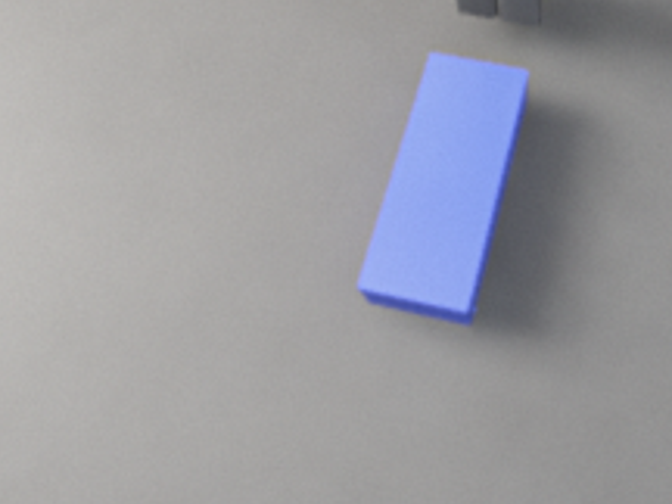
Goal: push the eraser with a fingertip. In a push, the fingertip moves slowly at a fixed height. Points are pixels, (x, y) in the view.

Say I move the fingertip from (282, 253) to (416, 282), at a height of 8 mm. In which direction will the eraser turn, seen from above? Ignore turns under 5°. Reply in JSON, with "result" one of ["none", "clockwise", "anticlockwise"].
{"result": "anticlockwise"}
